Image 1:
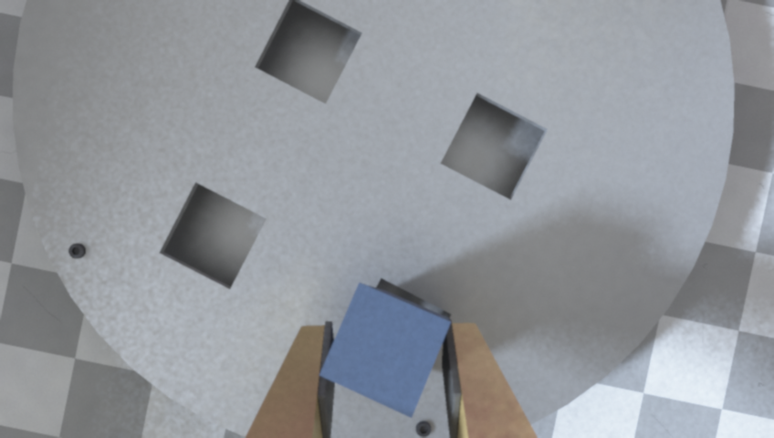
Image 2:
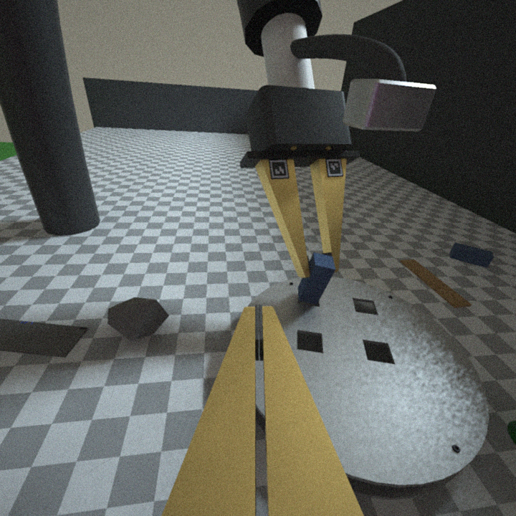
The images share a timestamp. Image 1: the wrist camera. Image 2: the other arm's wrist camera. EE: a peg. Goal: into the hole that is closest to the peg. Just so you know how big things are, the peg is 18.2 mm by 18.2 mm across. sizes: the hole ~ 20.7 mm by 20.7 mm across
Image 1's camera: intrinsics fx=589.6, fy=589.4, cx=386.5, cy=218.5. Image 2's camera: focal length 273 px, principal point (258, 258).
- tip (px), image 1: (404, 337)
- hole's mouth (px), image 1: (398, 331)
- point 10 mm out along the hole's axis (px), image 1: (399, 339)
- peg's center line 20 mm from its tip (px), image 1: (397, 341)
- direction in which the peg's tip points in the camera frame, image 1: [0.10, 0.15, 0.98]
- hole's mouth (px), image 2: (308, 298)
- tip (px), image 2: (307, 295)
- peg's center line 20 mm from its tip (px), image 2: (314, 281)
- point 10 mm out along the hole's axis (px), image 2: (310, 290)
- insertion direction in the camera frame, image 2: [-0.06, 0.85, 0.53]
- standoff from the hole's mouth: 3 mm
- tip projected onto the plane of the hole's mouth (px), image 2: (306, 298)
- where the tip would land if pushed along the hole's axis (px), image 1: (403, 335)
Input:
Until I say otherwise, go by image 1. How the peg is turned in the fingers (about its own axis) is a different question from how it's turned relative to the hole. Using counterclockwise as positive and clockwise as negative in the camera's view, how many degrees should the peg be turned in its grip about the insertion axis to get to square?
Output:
+24°
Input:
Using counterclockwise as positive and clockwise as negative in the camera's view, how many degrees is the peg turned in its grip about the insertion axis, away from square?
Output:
-24°
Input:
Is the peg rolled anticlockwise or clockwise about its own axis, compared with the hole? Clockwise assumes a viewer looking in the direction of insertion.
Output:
anticlockwise
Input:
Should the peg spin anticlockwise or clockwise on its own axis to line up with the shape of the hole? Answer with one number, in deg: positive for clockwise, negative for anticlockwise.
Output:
5
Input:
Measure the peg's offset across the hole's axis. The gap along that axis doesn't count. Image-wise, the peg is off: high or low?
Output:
Low
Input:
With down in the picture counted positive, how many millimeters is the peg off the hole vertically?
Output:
1 mm
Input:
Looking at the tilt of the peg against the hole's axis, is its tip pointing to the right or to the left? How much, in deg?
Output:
6 degrees right
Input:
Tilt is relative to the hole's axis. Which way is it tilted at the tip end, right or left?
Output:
right
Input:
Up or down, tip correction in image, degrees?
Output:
Up 10°
